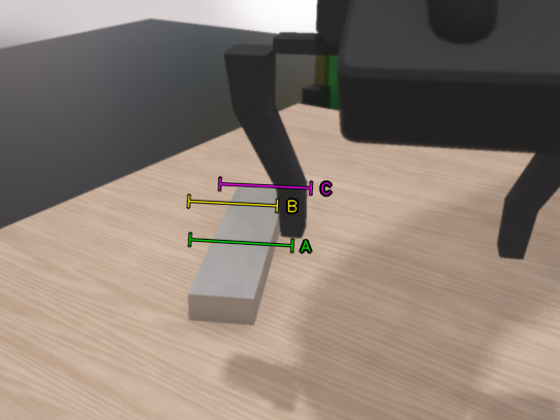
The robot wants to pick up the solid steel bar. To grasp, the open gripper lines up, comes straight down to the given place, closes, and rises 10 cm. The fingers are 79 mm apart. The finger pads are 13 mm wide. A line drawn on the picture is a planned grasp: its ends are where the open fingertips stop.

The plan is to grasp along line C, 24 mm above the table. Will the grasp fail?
Yes
